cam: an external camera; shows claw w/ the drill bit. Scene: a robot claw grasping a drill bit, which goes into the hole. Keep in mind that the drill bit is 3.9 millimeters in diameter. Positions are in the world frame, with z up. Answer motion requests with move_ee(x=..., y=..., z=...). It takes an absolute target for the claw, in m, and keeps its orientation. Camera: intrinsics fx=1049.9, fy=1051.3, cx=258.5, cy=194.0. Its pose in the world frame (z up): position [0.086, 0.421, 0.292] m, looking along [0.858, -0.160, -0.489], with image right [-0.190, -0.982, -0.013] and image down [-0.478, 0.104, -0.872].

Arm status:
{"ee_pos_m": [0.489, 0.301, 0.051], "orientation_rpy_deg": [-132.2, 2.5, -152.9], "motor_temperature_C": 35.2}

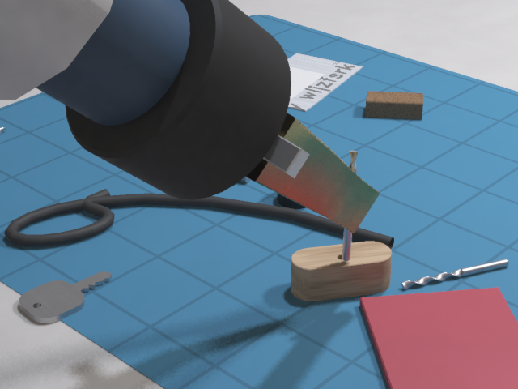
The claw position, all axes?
[0.489, 0.301, 0.051]
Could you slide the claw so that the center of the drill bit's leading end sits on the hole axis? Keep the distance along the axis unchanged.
move_ee(x=0.494, y=0.302, z=0.051)
